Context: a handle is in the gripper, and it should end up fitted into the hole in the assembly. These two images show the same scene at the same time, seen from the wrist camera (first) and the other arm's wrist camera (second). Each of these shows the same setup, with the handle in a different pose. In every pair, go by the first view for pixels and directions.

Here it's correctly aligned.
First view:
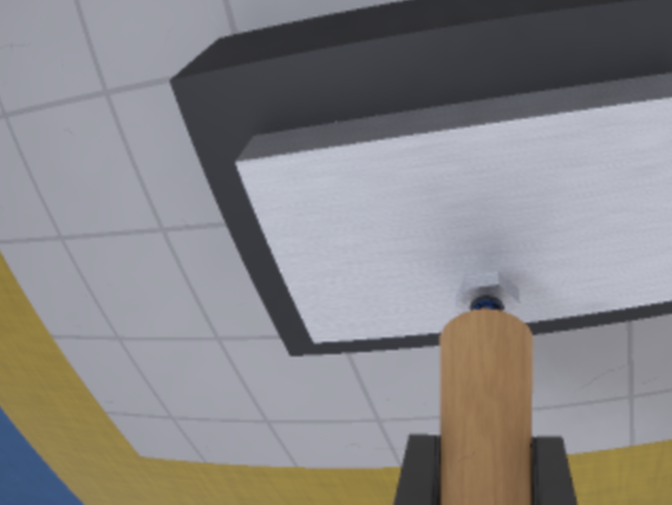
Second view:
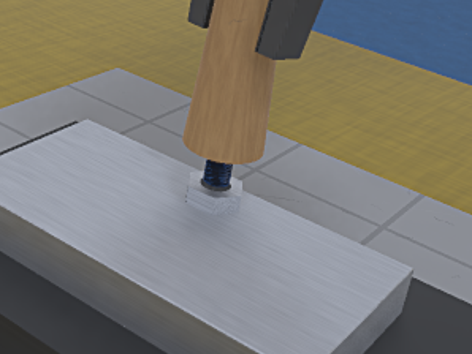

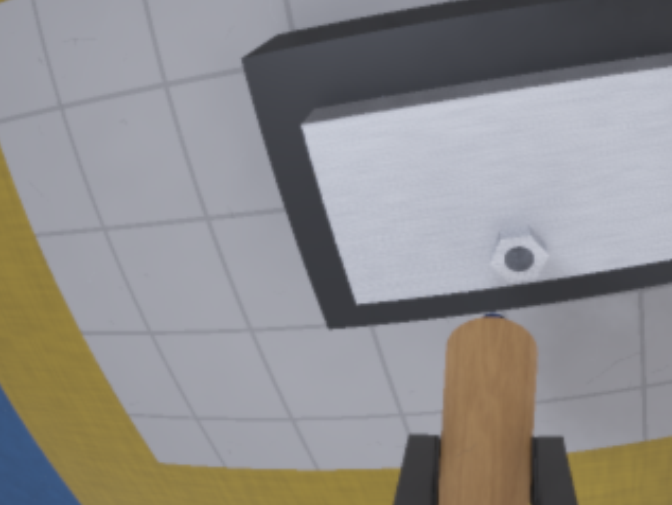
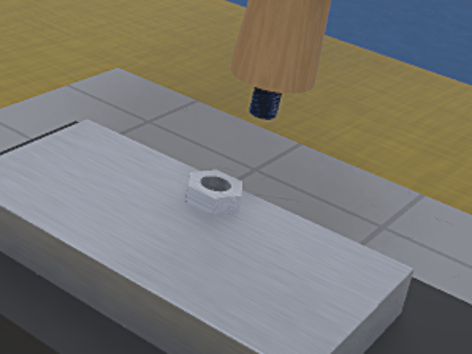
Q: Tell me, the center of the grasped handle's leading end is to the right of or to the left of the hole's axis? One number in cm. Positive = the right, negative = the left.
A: -0.79
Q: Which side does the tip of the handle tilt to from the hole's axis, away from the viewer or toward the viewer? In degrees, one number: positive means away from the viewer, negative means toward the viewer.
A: 0
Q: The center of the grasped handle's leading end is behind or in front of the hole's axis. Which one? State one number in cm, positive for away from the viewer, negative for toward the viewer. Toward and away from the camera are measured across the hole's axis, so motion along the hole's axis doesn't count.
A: 0.46
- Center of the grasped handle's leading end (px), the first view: (493, 323)
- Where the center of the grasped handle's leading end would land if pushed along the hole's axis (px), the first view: (493, 272)
